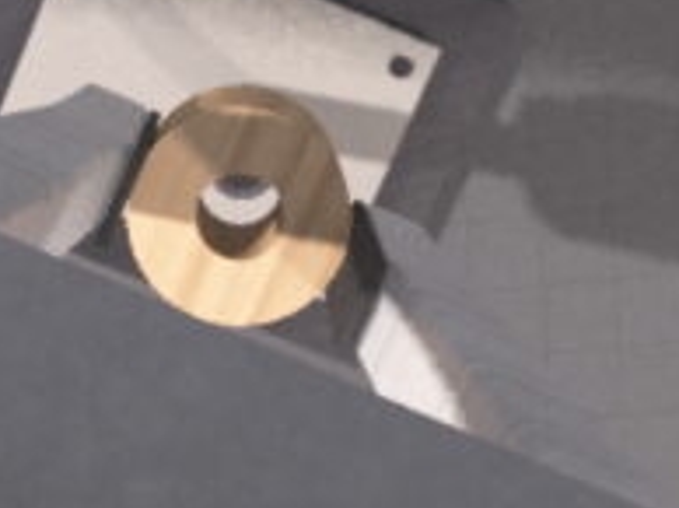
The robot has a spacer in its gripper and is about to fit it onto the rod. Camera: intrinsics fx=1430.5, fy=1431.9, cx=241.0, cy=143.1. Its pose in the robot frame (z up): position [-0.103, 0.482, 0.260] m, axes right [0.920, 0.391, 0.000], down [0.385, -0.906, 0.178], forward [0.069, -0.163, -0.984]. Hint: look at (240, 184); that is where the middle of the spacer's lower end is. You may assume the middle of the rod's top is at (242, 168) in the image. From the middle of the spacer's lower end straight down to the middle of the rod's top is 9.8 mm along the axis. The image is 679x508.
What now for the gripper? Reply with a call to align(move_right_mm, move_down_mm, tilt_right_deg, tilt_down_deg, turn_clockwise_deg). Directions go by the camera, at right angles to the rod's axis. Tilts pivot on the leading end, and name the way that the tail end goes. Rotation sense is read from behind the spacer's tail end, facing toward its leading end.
align(0.3, -0.1, 0, 0, 0)
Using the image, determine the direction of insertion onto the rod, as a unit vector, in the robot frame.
[0.00, 0.00, -1.00]
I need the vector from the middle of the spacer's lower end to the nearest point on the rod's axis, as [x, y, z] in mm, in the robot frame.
[0.2, 0.2, 0.0]
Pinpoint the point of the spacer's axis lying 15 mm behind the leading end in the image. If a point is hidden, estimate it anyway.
(239, 210)
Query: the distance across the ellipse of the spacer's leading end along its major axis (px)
201 px
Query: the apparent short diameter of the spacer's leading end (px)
196 px
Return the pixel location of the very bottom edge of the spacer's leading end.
(240, 281)
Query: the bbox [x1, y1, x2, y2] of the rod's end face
[219, 145, 265, 191]
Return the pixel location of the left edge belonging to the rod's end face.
(219, 168)
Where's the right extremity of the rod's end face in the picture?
(265, 168)
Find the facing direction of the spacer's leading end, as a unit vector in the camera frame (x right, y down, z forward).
[0.00, -0.18, 0.98]
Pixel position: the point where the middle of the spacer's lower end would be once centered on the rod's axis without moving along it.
(242, 183)
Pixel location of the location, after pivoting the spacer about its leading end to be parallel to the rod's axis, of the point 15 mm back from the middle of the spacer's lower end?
(240, 210)
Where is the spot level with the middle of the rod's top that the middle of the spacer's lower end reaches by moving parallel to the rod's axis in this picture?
(240, 169)
